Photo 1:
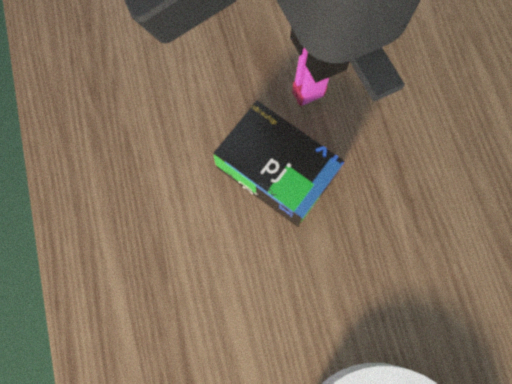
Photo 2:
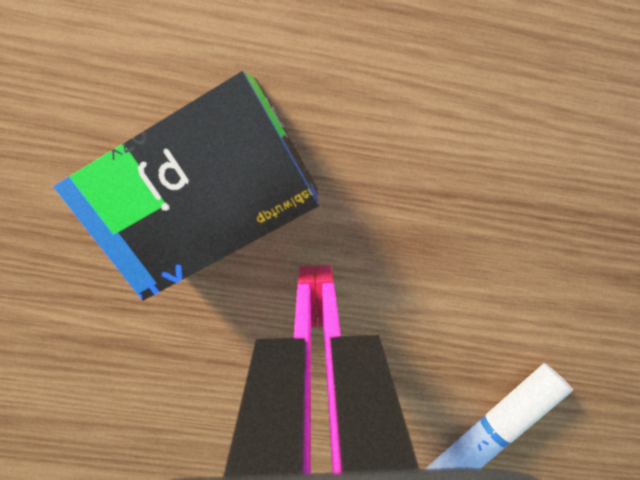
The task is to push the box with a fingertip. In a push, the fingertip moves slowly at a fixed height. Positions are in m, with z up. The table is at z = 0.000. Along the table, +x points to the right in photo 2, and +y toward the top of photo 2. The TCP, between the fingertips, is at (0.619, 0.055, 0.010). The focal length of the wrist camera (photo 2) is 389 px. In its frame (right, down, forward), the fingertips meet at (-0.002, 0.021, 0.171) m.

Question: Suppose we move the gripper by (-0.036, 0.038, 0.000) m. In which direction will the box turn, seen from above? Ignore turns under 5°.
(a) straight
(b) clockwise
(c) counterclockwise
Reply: a

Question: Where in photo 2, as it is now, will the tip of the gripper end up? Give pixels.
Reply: (226, 204)

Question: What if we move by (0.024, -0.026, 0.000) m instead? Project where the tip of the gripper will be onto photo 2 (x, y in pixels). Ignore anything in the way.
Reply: (369, 338)

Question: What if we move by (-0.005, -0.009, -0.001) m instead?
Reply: (304, 306)
